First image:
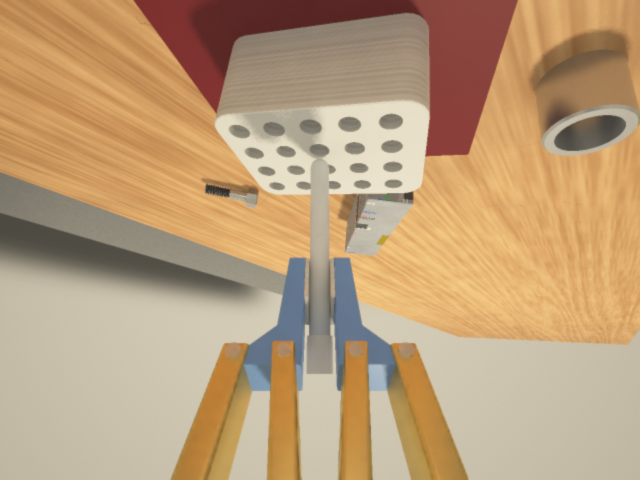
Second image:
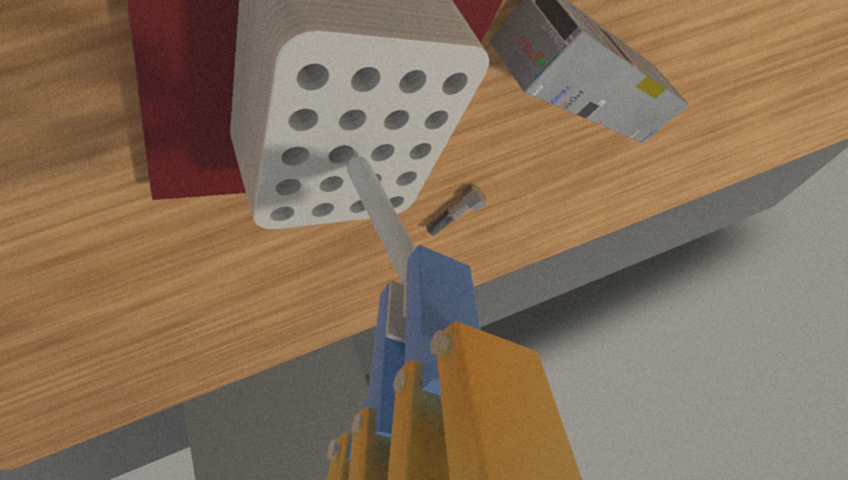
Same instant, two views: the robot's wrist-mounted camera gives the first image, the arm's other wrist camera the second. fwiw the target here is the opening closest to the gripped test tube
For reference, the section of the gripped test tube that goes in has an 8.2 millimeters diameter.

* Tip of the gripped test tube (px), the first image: (319,160)
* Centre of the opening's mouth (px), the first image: (319,150)
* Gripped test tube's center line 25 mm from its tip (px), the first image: (319,210)
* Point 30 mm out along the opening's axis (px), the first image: (312,211)
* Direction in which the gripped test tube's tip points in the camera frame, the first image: [0.00, -0.94, 0.33]
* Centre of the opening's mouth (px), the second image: (341,154)
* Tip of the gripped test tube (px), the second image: (354,160)
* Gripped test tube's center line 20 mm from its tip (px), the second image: (376,202)
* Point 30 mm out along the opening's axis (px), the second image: (369,225)
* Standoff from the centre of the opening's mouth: 2.4 mm
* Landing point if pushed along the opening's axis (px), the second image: (352,155)
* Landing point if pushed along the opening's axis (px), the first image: (320,155)

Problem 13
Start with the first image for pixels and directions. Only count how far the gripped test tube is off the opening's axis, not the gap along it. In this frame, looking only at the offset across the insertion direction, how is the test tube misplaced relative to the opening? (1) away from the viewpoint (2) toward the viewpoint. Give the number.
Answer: 1

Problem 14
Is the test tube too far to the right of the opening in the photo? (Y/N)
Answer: Y

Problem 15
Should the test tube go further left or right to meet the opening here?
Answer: left

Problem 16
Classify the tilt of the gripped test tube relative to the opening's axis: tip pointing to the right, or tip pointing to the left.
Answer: Left

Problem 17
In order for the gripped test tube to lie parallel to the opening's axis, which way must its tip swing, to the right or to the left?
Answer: Right
